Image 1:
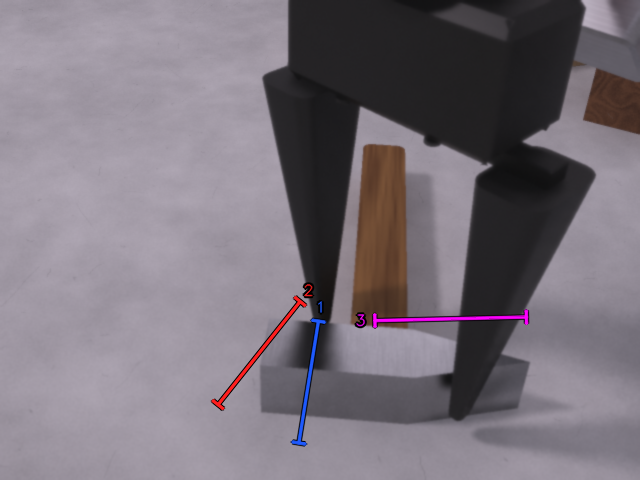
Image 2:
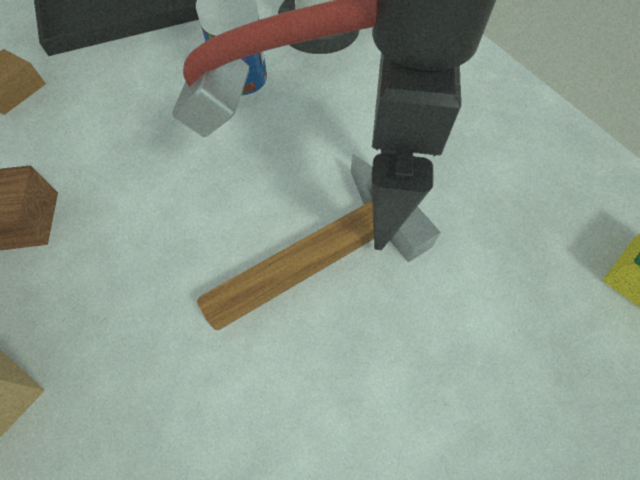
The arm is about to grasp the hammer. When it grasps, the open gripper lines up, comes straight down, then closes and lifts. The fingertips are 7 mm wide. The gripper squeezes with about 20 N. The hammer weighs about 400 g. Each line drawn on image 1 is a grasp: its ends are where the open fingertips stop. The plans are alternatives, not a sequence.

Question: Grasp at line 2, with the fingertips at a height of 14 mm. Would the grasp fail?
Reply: Yes

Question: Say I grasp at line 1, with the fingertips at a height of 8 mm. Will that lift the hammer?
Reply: Yes.
